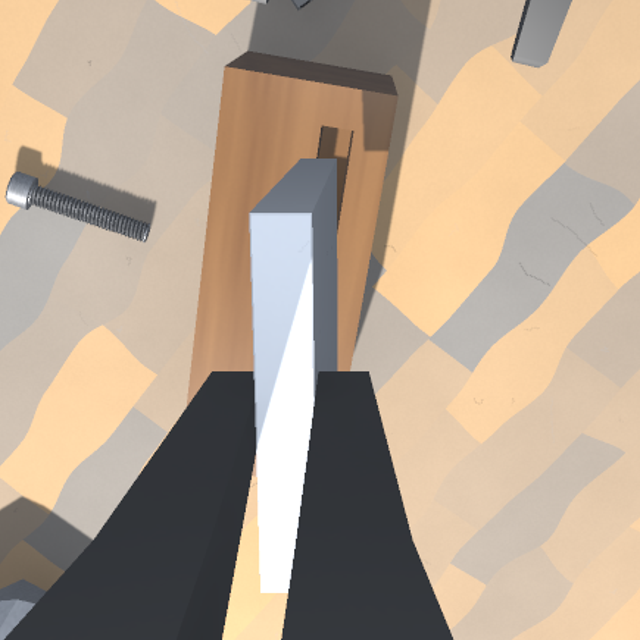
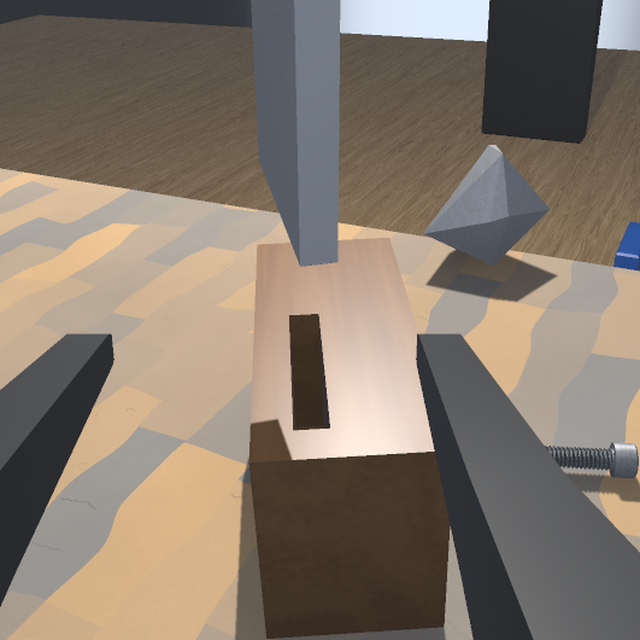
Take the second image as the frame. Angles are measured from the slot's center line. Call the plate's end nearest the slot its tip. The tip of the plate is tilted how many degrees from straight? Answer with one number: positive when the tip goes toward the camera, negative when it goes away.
-6°

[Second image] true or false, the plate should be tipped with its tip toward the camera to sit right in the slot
true

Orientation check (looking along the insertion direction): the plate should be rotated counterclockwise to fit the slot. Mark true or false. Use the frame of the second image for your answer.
False

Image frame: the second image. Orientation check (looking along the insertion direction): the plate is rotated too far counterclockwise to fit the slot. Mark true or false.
True

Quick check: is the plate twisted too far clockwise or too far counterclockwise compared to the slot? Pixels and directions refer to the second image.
counterclockwise

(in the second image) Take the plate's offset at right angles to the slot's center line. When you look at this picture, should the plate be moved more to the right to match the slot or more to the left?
right

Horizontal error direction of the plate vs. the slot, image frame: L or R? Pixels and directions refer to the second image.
L

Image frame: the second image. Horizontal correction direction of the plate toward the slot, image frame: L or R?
R
